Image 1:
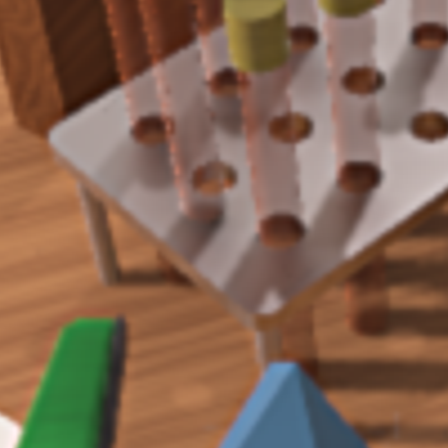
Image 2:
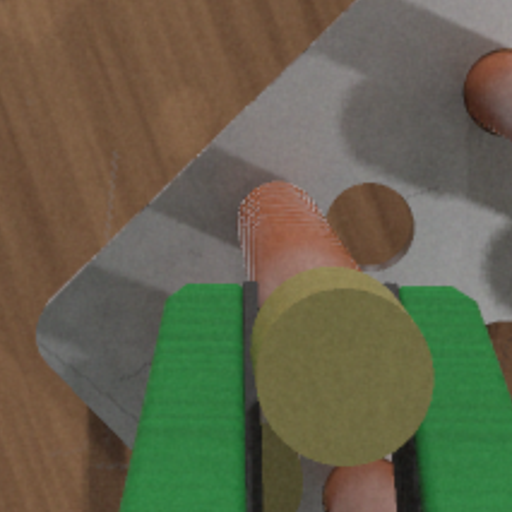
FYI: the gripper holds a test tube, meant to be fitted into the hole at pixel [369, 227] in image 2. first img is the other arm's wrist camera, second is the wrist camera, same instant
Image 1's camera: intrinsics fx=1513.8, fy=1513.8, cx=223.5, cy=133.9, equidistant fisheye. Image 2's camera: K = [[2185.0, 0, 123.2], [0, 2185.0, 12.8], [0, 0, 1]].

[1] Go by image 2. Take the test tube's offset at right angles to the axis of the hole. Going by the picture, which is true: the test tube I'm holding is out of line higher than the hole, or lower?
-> higher
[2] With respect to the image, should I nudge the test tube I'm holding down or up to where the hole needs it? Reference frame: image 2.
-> down
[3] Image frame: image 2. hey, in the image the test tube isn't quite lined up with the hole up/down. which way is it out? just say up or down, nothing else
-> up
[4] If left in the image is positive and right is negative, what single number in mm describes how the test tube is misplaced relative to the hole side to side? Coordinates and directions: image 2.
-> +9.6 mm
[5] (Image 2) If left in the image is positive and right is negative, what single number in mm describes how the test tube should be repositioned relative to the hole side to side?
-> -9.6 mm
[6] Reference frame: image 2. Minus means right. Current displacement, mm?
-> 9.6 mm
